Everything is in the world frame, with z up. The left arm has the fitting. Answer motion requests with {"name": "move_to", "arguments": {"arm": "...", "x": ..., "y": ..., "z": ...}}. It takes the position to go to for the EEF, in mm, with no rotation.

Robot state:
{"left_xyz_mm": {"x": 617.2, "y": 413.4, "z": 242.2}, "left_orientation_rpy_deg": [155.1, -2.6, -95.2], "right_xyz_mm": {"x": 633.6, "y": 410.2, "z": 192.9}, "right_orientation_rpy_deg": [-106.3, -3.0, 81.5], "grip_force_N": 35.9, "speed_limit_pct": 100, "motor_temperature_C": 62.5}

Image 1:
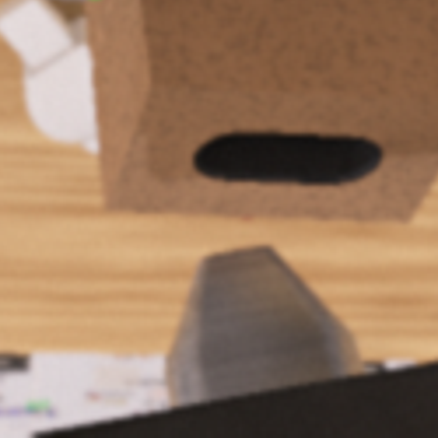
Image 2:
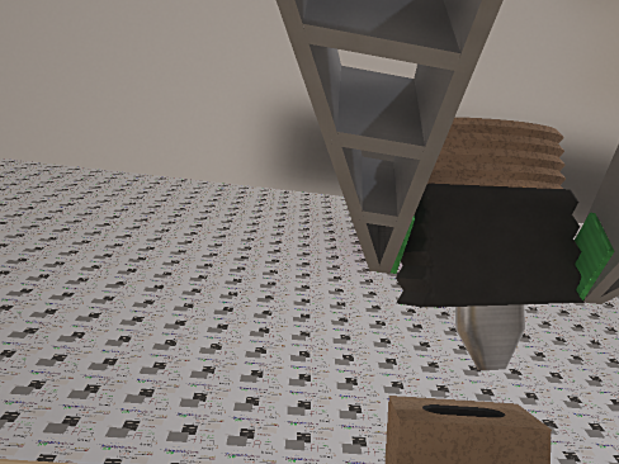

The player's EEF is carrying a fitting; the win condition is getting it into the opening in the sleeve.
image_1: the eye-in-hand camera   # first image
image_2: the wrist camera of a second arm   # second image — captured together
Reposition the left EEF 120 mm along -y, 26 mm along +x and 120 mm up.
{"name": "move_to", "arguments": {"arm": "left", "x": 643.2, "y": 293.4, "z": 362.2}}
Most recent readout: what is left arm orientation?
[155.1, -2.6, -95.2]
